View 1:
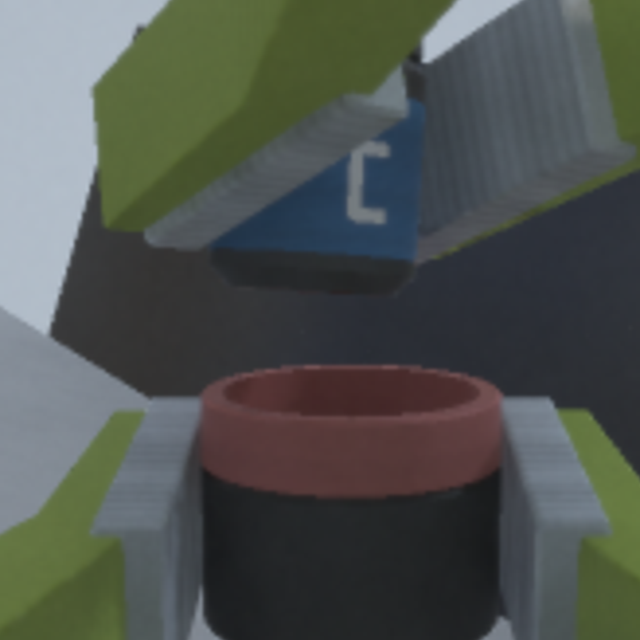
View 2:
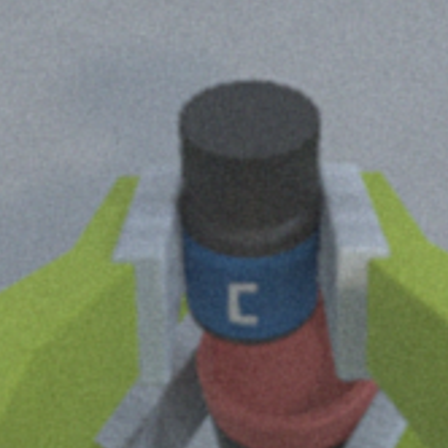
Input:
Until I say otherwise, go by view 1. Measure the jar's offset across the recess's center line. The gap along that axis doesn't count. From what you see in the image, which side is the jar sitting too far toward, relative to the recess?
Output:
The left
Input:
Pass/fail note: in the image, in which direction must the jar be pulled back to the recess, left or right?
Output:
Right
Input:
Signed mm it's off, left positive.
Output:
4 mm
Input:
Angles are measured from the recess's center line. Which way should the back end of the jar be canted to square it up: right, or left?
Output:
It should be canted left.
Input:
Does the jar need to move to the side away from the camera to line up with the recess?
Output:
Yes
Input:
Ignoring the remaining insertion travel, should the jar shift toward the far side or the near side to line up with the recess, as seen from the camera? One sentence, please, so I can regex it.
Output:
It should shift toward the far side.
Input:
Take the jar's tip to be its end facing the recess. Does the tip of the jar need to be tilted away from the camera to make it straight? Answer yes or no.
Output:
yes
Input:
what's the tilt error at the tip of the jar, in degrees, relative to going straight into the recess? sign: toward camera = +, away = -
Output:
+7°
